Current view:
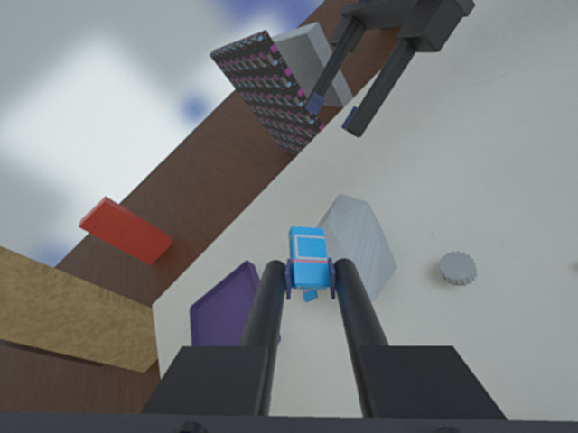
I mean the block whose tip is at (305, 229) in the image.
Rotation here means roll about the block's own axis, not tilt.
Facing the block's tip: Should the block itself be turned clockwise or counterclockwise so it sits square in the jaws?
clockwise
